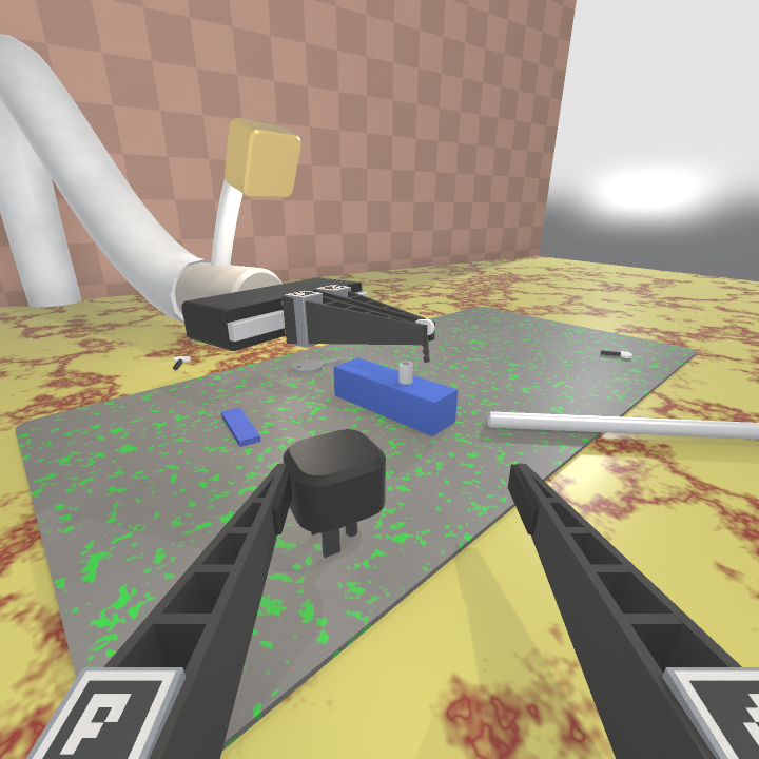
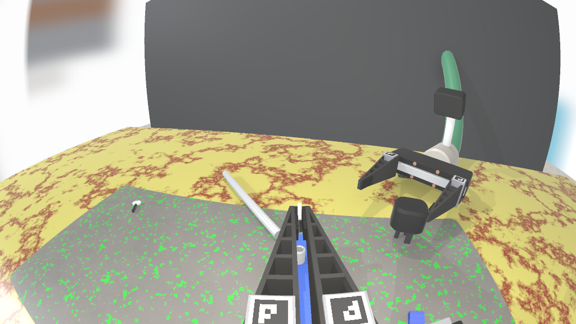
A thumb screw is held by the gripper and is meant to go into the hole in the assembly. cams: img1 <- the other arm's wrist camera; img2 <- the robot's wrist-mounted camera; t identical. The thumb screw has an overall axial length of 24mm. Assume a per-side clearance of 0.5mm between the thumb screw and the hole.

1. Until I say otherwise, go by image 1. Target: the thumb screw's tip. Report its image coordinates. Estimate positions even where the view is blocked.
(426, 361)
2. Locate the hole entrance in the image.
(406, 363)
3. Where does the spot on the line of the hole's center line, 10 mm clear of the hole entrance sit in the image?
(406, 346)
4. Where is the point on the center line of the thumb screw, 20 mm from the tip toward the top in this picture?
(423, 326)
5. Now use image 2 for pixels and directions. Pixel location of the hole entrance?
(299, 248)
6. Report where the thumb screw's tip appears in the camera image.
(300, 230)
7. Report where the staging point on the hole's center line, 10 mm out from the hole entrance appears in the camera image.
(299, 237)
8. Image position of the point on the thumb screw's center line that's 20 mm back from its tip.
(299, 210)
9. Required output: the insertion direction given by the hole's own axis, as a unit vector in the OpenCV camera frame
[0.00, 0.93, 0.37]
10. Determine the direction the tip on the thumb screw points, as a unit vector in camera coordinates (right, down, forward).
[0.05, 0.85, 0.53]
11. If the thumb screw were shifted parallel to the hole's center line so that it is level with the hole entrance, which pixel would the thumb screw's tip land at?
(299, 235)
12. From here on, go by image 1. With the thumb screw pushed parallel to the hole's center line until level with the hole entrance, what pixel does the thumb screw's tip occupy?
(426, 369)
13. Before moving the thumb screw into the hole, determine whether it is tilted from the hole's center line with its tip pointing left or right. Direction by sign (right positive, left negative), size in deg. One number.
7.0
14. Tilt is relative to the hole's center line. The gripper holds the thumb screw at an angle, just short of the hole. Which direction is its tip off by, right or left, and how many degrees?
Right, 7.0 degrees
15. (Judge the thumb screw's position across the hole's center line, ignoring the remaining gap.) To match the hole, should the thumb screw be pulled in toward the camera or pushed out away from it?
Pushed out
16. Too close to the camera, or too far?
Too close.
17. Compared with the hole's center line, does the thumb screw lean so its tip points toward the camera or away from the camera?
toward
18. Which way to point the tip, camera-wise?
Away from the camera.
